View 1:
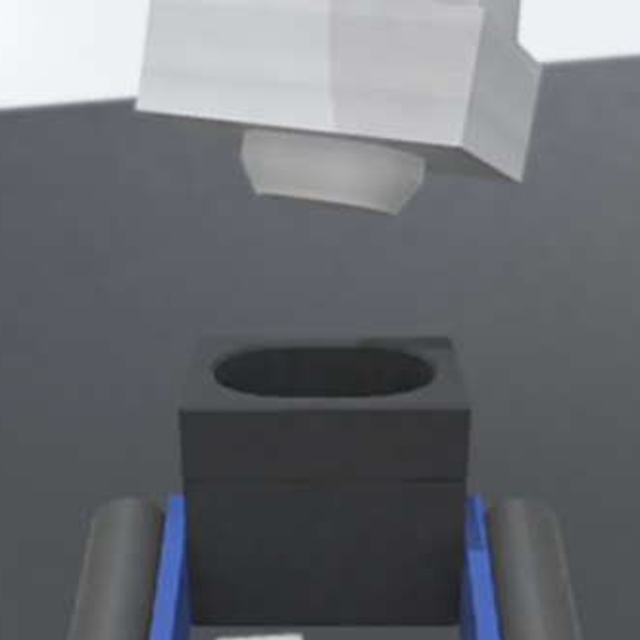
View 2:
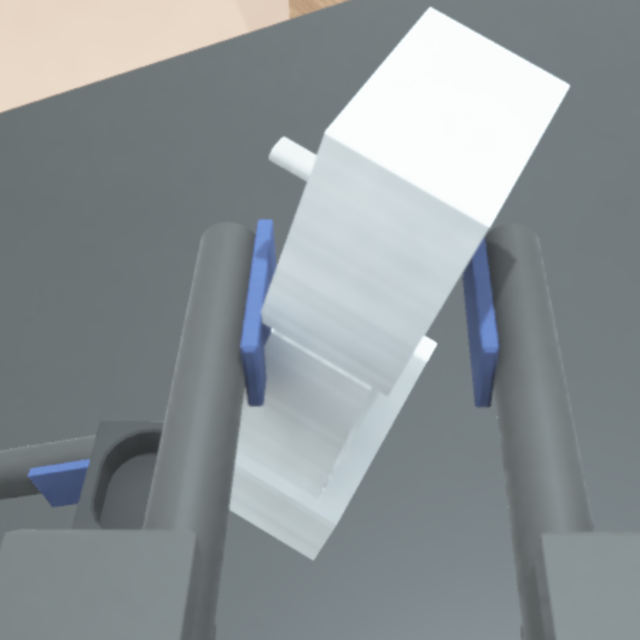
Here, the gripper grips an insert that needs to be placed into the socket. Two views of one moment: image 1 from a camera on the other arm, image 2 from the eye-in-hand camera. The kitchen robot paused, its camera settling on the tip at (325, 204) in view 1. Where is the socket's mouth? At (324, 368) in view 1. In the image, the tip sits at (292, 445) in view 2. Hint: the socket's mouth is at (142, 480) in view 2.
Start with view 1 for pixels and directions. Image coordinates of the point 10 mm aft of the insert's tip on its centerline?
(339, 113)
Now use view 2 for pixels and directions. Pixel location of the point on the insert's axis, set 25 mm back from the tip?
(330, 365)
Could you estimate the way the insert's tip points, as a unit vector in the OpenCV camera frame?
[-0.29, 0.59, 0.75]
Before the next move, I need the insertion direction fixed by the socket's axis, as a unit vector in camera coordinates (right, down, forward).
[0.00, 0.74, 0.67]
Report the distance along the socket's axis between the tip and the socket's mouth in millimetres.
10 mm
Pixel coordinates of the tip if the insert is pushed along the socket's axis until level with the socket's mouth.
(295, 481)
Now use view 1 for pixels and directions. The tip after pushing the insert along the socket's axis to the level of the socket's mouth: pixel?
(325, 292)
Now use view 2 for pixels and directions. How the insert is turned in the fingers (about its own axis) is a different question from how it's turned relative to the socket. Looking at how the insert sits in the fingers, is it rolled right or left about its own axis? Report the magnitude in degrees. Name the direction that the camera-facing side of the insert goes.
left, 26 degrees
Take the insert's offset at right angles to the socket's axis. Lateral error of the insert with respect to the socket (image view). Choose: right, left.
Right
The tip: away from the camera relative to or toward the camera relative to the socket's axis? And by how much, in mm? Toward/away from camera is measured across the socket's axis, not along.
toward, 7 mm
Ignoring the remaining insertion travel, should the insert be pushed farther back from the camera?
Yes.
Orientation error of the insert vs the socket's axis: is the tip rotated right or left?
left
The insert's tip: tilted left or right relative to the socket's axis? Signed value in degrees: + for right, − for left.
-14
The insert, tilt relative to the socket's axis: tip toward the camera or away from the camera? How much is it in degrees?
away, 13 degrees
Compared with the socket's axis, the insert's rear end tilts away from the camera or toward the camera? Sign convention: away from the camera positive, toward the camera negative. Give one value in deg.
-13
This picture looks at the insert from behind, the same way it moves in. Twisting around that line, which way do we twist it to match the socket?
Counterclockwise.
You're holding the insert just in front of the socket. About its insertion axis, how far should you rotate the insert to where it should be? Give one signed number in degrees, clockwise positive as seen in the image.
-24°
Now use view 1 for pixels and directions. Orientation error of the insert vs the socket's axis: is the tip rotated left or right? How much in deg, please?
left, 9 degrees
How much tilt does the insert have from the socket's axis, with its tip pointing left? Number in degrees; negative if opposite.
9
